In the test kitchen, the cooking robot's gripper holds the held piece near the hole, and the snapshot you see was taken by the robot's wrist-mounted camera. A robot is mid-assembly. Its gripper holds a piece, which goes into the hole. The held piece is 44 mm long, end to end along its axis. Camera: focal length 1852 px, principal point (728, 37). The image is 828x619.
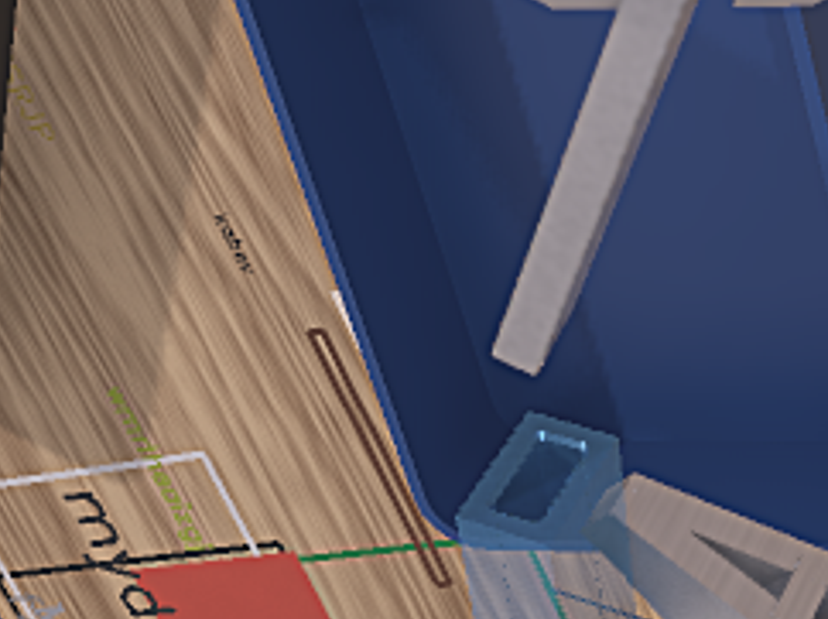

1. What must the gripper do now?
Swing the piece's tail end 17.7 degrees left and 12.5 degrees farther from the camera, pivoting on its leading end. Twist it 5.4 degrees clockwise, as seen from its tail end. Move the piece 1.0 mm left and 2.7 mm farther from the camera. Then guide it straight in.
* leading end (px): (532, 332)
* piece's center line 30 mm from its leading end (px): (648, 31)
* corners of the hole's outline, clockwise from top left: (538, 433), (585, 447), (538, 520), (490, 505)
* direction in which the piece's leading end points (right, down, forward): [-0.30, 0.70, 0.65]
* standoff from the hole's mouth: 17.1 mm
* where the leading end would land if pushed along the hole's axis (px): (554, 500)
